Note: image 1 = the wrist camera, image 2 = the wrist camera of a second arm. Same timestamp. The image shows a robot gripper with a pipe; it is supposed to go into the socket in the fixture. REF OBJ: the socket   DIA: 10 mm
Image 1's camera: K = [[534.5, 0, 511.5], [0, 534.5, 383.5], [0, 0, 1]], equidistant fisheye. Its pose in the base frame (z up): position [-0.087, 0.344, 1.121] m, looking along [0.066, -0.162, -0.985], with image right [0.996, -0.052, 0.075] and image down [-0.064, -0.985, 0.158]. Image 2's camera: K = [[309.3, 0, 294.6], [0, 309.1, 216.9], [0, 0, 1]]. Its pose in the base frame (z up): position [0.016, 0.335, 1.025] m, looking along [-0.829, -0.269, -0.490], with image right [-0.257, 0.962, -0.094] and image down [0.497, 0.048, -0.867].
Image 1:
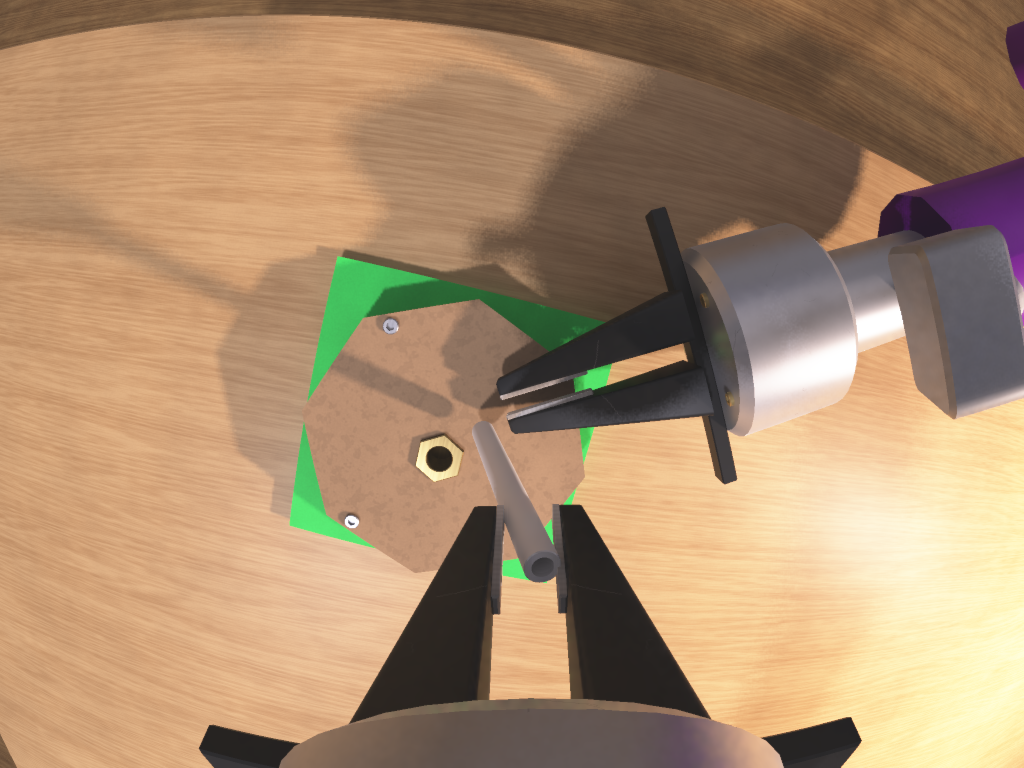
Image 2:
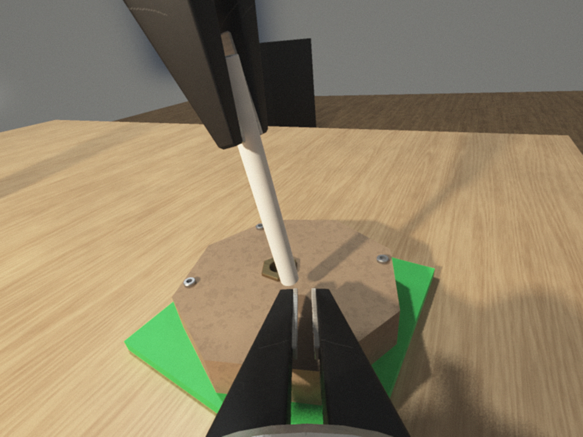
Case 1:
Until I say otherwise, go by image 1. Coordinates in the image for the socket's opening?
(439, 459)

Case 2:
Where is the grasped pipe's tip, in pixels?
(483, 431)

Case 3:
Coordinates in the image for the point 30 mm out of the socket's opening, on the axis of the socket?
(434, 485)

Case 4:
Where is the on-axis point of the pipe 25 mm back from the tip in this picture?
(493, 455)

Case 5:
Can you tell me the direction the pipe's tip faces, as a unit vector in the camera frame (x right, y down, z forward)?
[-0.19, -0.23, 0.96]

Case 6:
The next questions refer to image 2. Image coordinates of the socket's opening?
(279, 265)

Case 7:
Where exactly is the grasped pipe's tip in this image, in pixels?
(289, 279)

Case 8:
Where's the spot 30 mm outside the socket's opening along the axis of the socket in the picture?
(271, 215)

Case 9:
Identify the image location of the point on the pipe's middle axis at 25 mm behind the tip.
(277, 236)

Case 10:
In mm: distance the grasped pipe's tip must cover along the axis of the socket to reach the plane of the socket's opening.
7 mm

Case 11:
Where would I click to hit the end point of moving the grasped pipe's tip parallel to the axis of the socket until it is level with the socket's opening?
(291, 291)

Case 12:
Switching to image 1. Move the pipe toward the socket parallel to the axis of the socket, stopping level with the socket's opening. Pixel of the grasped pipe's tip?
(482, 426)

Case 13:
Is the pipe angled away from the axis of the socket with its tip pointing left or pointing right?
left

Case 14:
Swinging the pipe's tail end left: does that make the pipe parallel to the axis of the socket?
yes

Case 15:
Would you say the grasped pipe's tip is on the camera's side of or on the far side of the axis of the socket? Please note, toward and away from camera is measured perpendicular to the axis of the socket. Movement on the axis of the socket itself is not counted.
camera's side

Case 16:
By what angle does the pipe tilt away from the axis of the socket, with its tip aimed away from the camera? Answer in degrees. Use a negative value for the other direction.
-3.6

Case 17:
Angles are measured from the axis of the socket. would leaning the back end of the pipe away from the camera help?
no
